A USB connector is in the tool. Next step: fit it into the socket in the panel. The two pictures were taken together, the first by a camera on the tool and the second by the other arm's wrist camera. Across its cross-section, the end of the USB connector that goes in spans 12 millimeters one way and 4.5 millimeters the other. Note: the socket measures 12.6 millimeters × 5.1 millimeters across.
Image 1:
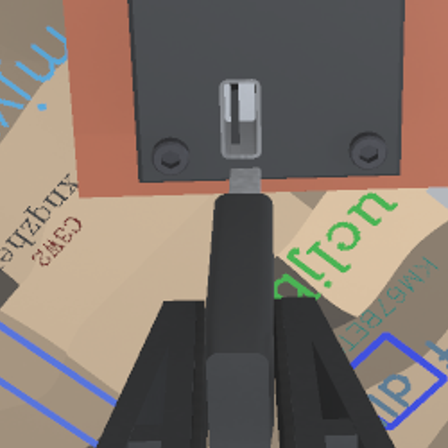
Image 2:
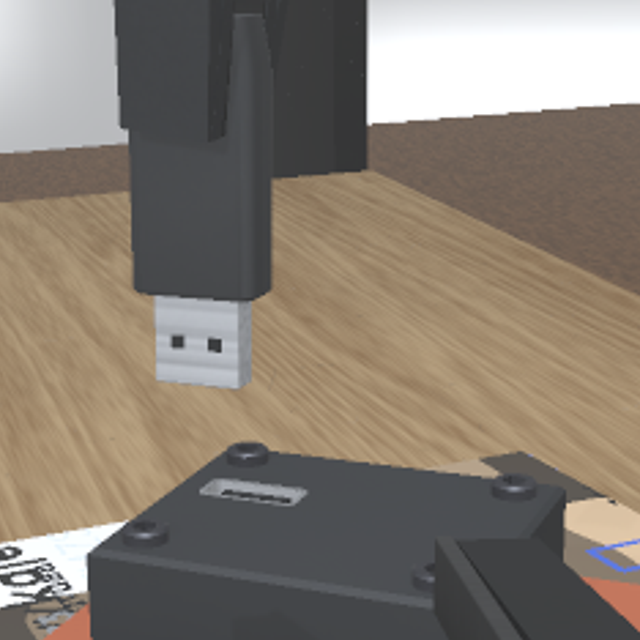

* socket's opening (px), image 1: (240, 119)
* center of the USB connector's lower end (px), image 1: (246, 202)
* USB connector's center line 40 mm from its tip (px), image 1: (239, 369)
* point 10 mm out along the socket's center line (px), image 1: (241, 148)
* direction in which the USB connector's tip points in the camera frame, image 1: [0.03, -0.38, 0.92]
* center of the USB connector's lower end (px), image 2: (203, 381)
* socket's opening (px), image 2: (253, 491)
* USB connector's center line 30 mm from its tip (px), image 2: (200, 153)
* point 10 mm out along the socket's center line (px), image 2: (251, 420)
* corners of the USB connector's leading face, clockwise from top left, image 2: (155, 381), (170, 373), (252, 382), (238, 390)
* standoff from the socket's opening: 14.8 mm
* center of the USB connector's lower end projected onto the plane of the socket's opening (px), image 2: (207, 487)
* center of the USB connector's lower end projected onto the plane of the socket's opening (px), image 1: (244, 156)
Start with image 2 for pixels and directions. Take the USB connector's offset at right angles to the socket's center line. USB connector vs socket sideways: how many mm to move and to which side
6.1 mm, right
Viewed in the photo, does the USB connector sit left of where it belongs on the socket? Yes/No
Yes
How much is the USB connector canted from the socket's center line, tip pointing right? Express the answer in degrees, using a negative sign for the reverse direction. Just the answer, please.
-1
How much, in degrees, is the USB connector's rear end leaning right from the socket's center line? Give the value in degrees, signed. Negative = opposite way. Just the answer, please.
+1
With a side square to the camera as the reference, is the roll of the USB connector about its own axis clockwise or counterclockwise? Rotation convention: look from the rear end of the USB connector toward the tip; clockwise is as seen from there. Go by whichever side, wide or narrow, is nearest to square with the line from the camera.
clockwise
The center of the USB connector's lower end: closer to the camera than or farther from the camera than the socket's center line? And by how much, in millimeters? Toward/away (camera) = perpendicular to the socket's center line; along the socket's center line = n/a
farther, 2.4 mm
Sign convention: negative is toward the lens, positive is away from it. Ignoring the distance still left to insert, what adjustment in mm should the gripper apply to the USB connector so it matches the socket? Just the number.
-2.4
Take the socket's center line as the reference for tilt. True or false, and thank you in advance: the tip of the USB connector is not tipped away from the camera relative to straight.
True
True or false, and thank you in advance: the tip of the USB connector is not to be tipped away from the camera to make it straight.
False
